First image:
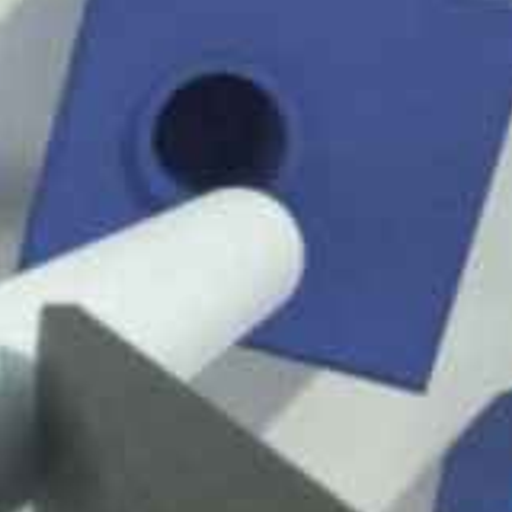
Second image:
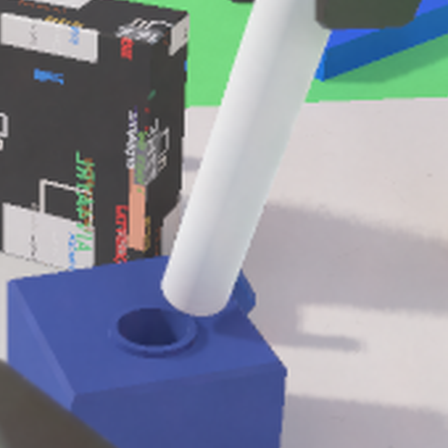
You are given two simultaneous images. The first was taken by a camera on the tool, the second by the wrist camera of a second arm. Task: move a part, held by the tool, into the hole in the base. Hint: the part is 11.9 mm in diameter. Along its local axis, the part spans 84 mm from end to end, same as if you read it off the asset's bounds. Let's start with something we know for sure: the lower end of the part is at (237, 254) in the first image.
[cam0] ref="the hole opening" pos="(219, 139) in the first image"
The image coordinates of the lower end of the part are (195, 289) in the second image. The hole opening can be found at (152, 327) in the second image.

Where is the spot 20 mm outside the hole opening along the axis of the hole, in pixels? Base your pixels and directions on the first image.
(242, 167)

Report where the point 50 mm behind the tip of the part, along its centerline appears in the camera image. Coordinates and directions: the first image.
(32, 376)

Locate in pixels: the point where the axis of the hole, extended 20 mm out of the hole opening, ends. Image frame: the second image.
(156, 227)

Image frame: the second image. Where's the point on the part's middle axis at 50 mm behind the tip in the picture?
(269, 81)

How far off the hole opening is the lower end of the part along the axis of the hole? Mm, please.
3.7 mm

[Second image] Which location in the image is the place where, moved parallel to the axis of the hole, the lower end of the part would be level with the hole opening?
(194, 307)

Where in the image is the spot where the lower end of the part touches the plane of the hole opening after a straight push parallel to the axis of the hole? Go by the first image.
(233, 246)

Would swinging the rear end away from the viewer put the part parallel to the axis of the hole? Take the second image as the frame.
Yes

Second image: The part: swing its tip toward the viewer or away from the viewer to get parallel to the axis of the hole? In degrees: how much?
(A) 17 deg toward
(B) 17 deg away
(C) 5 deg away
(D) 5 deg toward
A

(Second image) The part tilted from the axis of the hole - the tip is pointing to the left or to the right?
Left

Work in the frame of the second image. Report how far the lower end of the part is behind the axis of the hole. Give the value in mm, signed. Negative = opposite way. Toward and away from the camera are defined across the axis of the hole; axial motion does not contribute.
7.1

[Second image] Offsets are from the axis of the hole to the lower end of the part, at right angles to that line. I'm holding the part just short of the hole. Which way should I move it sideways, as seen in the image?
Left.
